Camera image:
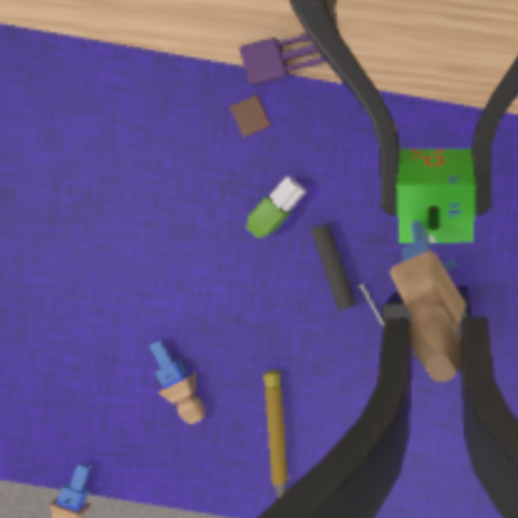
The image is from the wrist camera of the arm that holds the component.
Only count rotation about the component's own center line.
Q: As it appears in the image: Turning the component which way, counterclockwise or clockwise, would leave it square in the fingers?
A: clockwise

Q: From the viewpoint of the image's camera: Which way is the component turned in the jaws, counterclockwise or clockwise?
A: counterclockwise

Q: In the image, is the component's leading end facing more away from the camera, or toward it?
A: away

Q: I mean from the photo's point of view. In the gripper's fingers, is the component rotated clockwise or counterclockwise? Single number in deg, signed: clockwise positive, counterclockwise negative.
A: -25

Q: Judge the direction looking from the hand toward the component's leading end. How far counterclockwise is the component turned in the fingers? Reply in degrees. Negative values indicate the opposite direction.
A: 25
